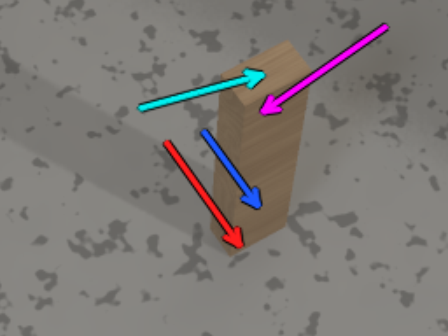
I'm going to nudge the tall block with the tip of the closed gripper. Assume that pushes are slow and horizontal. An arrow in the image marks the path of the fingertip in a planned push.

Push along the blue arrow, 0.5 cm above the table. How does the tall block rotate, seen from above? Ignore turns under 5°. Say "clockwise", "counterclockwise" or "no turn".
clockwise
